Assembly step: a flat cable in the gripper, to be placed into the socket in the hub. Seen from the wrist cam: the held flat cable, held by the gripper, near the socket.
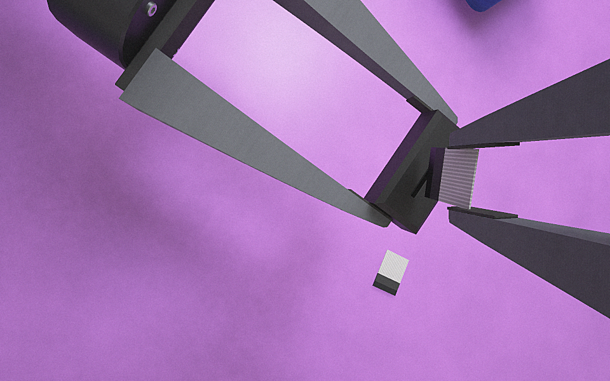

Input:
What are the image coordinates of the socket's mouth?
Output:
[426, 175]

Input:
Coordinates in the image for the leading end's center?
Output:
[428, 172]

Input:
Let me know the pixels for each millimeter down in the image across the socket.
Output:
2.4

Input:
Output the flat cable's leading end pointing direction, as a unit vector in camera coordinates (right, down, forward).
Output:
[-0.17, -0.14, 0.98]

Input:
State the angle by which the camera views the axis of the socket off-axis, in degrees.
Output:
31

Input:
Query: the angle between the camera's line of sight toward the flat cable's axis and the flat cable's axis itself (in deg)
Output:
30

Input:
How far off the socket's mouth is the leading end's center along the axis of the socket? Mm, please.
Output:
5.8 mm

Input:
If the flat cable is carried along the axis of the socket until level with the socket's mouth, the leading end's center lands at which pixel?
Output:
[421, 171]

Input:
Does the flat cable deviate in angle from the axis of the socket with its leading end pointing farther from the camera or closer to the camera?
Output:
farther

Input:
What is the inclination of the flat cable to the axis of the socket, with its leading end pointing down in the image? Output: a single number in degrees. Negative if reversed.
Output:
-3

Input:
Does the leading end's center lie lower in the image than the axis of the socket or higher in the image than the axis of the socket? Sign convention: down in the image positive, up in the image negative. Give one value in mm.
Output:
-1.6

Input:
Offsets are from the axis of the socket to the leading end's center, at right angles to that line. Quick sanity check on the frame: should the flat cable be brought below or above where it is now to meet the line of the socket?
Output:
Below

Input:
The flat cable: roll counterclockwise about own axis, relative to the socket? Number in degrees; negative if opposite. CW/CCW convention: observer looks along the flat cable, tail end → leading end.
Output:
31

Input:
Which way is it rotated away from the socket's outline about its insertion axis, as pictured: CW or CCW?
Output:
CCW

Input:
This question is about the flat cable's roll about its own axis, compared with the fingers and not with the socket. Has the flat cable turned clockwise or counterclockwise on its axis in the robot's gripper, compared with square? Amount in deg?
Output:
6 degrees clockwise

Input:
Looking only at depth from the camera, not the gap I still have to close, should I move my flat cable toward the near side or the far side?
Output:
Toward the far side.

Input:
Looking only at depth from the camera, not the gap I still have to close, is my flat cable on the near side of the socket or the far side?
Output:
It's on the near side.
